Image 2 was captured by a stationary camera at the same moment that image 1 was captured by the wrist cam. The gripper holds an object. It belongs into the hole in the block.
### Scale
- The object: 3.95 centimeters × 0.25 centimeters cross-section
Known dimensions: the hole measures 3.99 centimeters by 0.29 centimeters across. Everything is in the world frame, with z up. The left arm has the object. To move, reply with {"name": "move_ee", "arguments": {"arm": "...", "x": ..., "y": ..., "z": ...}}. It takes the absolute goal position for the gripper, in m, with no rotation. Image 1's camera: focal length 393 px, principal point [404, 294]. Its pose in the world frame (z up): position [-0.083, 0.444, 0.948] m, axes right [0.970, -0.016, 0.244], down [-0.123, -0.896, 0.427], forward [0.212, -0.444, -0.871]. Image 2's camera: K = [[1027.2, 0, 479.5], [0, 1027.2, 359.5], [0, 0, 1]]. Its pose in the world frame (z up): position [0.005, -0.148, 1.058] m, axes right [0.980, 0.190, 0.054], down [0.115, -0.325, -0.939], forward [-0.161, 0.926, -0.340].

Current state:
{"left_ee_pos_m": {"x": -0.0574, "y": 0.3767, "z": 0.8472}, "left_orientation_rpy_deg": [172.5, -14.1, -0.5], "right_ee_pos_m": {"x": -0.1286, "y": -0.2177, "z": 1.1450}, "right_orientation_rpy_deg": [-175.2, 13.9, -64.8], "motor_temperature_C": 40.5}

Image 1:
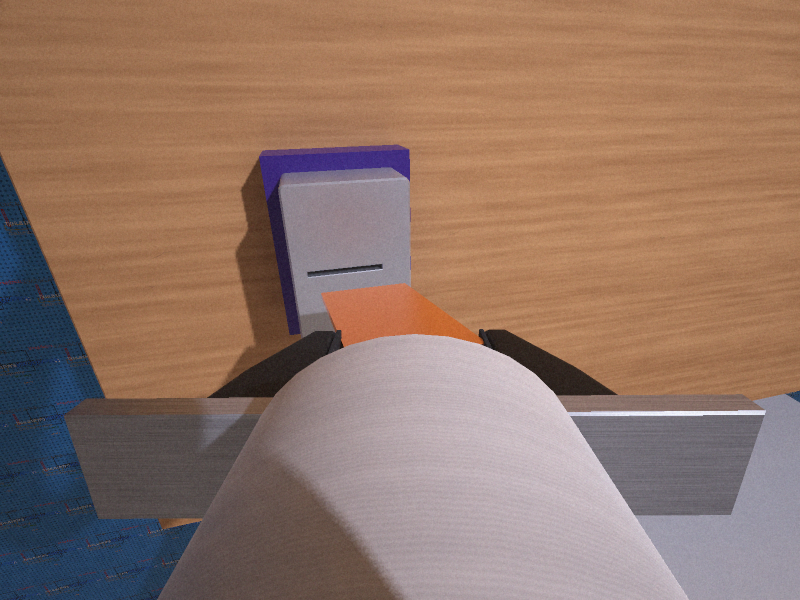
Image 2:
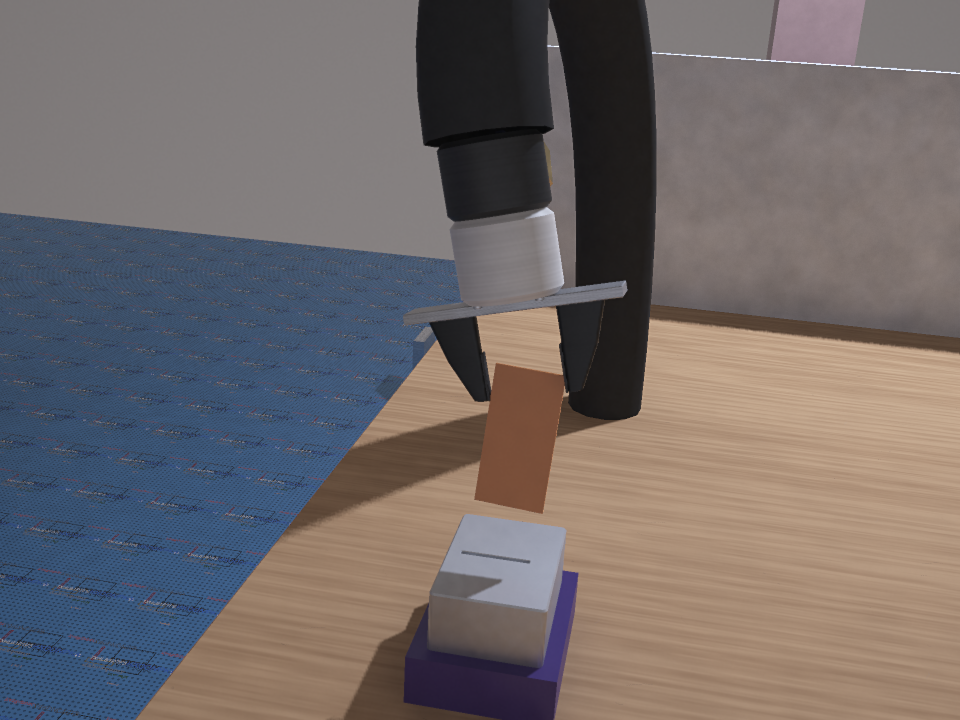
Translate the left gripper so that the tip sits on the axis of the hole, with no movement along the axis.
{"name": "move_ee", "arguments": {"arm": "left", "x": -0.0626, "y": 0.3742, "z": 0.8472}}
